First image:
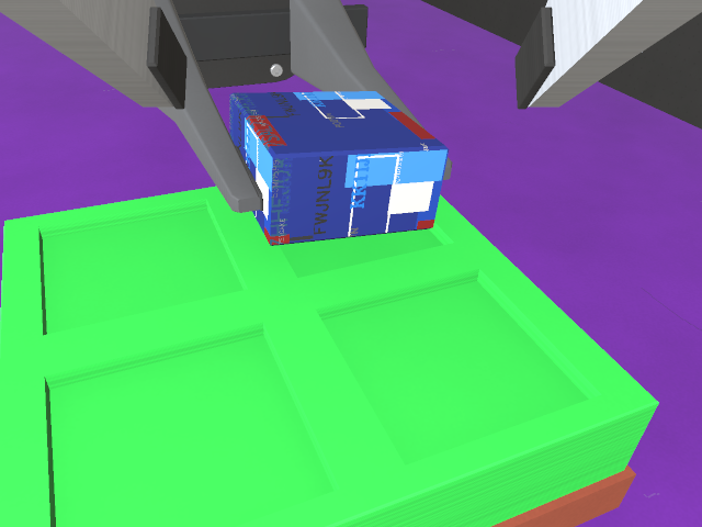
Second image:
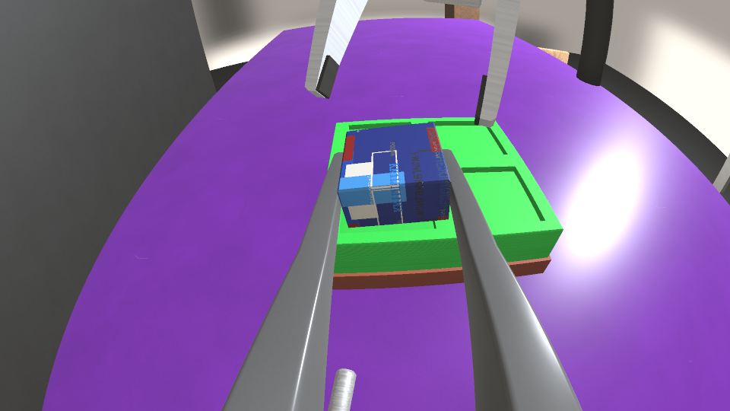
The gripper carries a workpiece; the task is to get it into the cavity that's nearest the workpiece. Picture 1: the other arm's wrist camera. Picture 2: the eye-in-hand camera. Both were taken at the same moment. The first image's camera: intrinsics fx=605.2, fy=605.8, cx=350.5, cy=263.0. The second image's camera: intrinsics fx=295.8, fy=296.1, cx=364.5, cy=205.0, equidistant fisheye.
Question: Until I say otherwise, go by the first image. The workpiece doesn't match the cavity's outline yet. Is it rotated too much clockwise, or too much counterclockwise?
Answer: It's rotated too much clockwise.
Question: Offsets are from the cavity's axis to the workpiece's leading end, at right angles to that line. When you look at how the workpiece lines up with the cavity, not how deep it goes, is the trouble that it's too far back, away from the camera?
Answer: No
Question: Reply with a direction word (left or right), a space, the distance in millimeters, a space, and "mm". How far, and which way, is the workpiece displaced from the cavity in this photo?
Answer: left 5 mm
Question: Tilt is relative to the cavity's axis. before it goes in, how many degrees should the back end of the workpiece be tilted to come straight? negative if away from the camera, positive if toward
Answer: +4.3°
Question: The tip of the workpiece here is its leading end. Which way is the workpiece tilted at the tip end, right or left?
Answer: Left
